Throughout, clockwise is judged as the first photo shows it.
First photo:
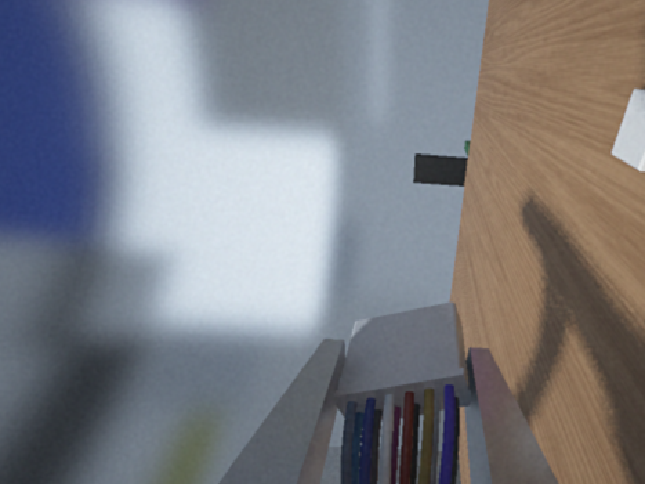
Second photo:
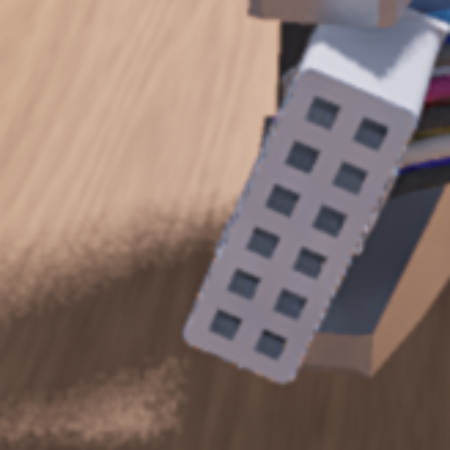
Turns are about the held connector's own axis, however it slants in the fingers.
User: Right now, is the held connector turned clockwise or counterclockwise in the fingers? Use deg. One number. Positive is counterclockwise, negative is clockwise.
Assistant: 20
